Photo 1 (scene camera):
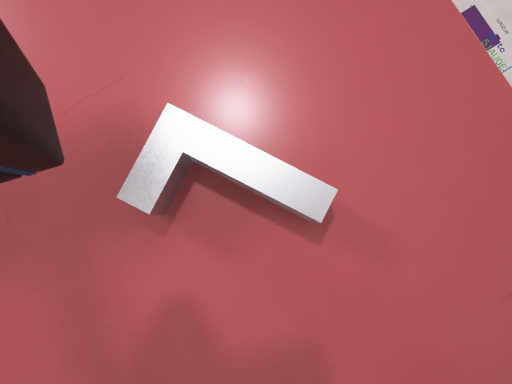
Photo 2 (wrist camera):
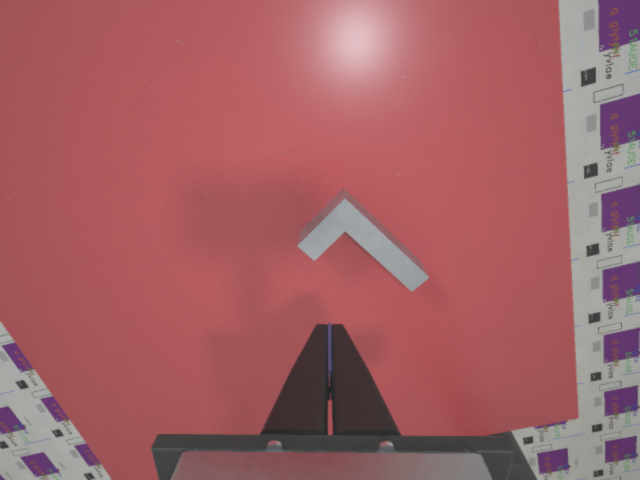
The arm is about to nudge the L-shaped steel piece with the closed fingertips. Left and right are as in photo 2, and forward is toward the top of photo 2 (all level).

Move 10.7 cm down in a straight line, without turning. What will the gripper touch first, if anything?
Nothing
